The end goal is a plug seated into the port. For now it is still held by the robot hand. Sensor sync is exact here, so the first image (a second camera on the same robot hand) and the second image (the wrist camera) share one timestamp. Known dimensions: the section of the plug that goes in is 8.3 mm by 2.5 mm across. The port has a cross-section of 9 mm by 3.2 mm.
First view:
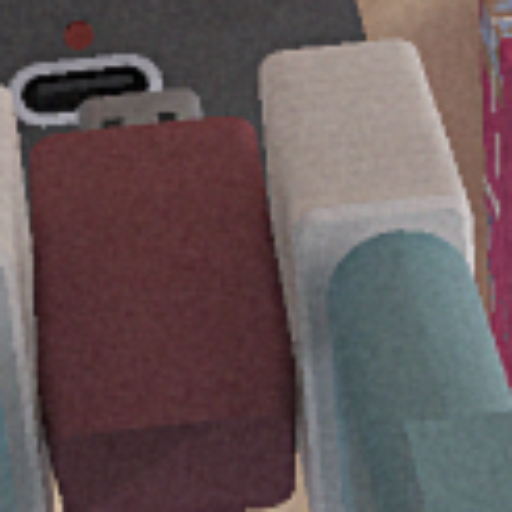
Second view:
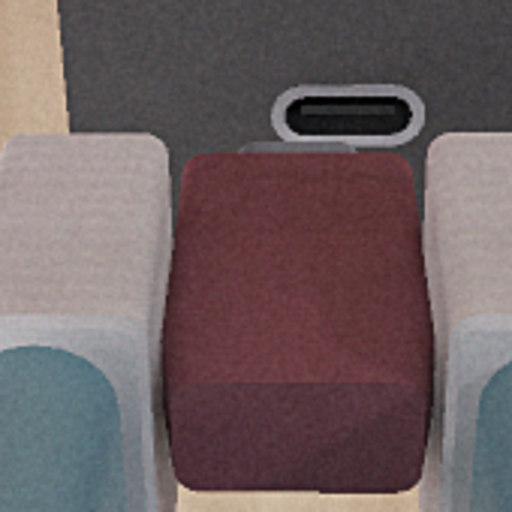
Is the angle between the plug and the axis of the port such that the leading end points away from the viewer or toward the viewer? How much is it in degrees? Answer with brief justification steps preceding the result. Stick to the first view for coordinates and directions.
If it were straight, the plug would be seen about 30° from end-on
It's seen about 36° from end-on
Its back end leans 36 - 30 = 6° away from the viewer, so its leading end points toward the viewer
Final answer: toward, 6°

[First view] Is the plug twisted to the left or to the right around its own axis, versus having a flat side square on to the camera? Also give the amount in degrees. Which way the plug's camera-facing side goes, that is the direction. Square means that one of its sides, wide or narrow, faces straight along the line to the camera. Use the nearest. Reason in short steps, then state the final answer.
Across its leading end, its midline runs from (78, 112) to (198, 99)
Square to the camera, that would run from (78, 112) to (198, 99)
So it's rolled about 0°
Final answer: 0°

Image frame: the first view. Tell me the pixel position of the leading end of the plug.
(138, 106)

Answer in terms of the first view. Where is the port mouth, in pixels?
(85, 89)

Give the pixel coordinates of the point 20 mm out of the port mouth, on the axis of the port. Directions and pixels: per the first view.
(95, 250)

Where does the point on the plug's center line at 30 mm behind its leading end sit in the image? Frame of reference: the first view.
(171, 420)

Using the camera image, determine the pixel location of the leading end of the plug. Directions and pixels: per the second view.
(297, 157)

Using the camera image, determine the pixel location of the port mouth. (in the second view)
(348, 115)

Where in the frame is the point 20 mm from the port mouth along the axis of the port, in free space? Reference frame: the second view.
(356, 279)

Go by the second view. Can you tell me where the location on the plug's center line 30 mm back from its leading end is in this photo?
(297, 396)

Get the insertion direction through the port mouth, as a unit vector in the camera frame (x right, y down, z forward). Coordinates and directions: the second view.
[0.04, -0.55, 0.83]

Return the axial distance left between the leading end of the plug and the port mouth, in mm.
4.4 mm

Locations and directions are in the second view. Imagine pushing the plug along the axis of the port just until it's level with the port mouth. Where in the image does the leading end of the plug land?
(297, 125)

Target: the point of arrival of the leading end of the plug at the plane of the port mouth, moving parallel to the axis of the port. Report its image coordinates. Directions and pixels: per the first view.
(135, 74)
